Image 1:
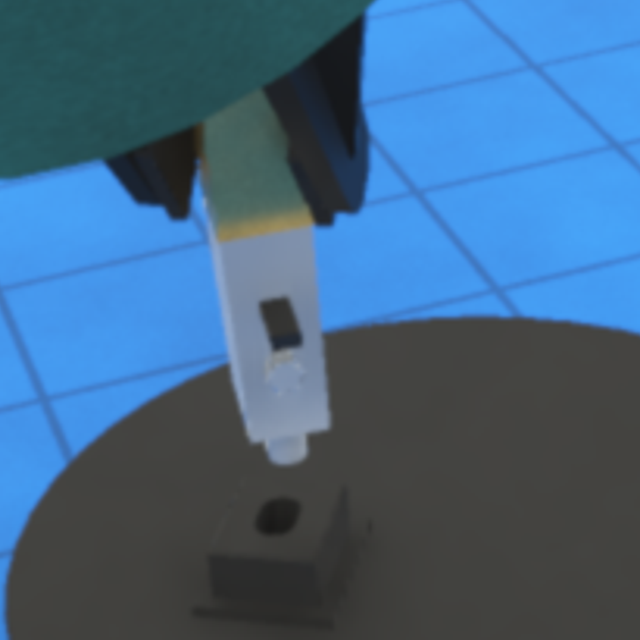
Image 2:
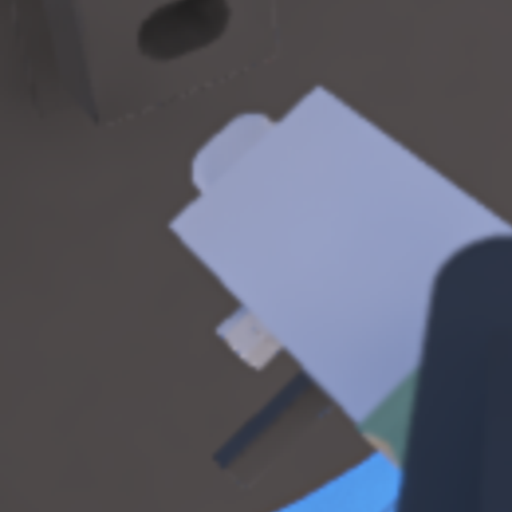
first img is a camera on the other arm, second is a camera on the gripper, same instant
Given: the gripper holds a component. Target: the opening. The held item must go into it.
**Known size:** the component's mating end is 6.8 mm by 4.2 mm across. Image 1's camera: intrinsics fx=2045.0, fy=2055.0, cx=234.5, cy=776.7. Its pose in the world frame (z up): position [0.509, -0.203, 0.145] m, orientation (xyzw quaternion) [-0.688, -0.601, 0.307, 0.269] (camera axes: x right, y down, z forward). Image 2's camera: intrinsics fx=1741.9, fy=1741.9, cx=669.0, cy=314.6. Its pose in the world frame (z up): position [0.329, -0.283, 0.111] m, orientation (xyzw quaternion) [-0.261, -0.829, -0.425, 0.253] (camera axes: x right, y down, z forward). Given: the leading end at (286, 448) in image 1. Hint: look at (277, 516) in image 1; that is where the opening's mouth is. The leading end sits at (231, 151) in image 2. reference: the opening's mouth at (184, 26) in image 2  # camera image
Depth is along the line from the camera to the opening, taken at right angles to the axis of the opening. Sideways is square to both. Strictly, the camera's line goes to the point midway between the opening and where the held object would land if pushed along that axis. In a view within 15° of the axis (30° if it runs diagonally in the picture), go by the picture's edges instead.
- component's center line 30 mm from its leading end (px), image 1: (252, 185)
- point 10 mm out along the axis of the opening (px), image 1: (270, 441)
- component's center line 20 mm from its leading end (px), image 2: (399, 300)
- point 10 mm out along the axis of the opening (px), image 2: (255, 96)
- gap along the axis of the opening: 11 mm
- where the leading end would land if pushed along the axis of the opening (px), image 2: (152, 70)
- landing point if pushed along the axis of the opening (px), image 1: (294, 533)
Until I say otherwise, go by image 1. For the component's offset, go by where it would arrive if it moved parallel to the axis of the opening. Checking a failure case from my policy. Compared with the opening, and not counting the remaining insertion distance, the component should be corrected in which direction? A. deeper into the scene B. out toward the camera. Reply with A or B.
A
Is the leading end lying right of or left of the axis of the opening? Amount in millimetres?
right, 2 mm
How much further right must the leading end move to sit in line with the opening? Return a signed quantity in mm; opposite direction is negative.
-2
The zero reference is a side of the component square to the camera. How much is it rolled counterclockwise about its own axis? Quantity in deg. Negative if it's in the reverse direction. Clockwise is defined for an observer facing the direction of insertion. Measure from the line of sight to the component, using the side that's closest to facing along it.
5
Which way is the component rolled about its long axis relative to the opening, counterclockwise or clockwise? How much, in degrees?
counterclockwise, 24°
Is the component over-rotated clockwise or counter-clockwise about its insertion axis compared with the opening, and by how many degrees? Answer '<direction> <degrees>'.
counter-clockwise 24
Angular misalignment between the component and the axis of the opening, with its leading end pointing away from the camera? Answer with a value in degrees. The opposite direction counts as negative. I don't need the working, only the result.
-3
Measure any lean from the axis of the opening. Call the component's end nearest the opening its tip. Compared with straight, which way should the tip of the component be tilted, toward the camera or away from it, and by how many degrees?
Away from the camera, 3°
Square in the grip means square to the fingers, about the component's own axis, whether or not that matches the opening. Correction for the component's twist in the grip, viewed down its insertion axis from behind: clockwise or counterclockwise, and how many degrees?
Clockwise 24°
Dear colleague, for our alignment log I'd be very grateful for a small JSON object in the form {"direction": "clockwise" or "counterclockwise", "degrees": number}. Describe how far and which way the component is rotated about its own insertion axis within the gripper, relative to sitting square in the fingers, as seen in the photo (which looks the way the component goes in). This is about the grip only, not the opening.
{"direction": "counterclockwise", "degrees": 24}
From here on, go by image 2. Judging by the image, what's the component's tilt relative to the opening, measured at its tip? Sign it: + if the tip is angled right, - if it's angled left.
-3°
